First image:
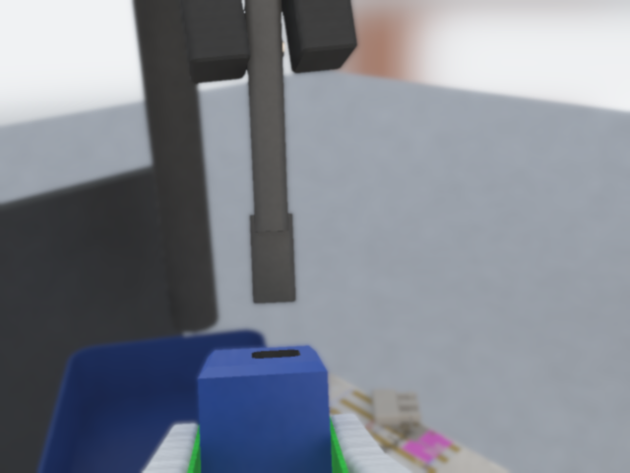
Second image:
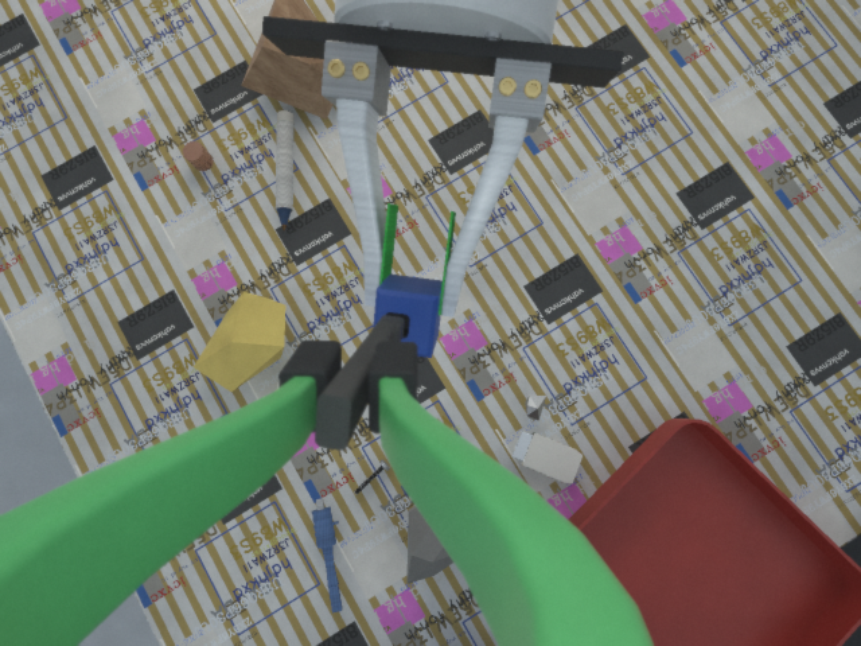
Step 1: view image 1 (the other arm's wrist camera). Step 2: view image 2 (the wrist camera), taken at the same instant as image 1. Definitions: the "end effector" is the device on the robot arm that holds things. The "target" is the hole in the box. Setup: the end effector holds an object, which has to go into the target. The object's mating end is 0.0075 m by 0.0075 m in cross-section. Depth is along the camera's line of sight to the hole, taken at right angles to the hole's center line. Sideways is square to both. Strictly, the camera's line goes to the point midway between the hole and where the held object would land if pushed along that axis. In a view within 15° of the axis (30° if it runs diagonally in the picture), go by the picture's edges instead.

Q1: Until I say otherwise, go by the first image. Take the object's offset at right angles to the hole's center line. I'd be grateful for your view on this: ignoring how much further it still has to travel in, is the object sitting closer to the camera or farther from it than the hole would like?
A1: closer

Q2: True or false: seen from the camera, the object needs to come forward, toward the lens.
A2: False

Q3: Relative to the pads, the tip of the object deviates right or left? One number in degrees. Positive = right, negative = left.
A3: -6

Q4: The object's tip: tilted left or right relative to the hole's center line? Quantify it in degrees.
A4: 0 deg
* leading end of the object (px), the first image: (274, 301)
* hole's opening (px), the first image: (275, 353)
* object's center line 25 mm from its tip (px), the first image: (268, 158)
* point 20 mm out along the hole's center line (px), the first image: (271, 240)
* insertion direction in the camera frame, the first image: [0.04, 1.00, -0.02]
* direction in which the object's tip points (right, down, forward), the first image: [0.04, 1.00, -0.02]
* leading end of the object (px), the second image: (392, 327)
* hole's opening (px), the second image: (396, 325)
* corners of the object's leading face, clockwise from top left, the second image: (381, 314), (405, 317), (402, 340), (379, 337)
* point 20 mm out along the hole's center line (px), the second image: (385, 343)
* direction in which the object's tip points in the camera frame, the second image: [0.10, -0.26, 0.96]
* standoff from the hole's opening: 9.3 mm
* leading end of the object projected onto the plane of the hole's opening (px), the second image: (396, 319)
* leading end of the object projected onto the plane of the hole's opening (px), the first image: (276, 355)

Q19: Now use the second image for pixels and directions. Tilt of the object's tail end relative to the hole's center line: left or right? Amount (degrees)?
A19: 0 deg
